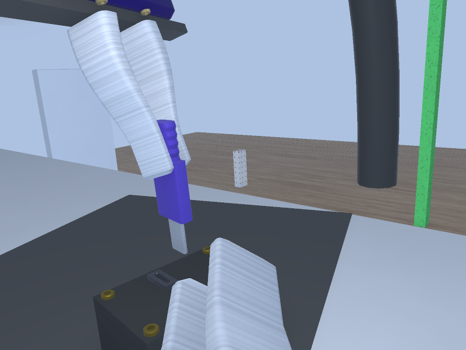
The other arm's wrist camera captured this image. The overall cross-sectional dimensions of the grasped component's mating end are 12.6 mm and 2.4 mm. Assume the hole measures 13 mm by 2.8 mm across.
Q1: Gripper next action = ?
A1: Tilt the grasped component's back end 2° to the right and 2° further from the camera, pivoting on its tip. Move the grasped component 10.8 mm to the left and 7.0 mm nearer to the camera. Then guide it straight in.

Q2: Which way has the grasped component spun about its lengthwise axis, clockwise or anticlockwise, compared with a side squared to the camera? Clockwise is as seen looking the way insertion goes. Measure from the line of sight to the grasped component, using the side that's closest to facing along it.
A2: Anticlockwise

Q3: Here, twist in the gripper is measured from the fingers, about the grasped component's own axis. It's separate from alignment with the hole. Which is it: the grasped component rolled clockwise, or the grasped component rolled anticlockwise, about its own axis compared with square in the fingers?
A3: Clockwise

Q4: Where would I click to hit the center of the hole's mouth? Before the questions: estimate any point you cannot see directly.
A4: (162, 277)

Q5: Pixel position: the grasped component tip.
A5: (180, 250)

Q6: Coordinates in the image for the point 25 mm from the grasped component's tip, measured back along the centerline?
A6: (174, 207)

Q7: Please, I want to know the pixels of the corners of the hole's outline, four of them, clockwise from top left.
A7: (153, 274), (157, 272), (171, 280), (166, 282)

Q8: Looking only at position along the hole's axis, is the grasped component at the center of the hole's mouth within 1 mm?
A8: No

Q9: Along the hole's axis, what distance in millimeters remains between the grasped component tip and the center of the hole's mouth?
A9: 10.9 mm

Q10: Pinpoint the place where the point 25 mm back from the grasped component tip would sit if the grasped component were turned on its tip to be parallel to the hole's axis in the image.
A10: (175, 206)

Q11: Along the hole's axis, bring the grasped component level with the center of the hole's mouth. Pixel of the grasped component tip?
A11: (181, 268)
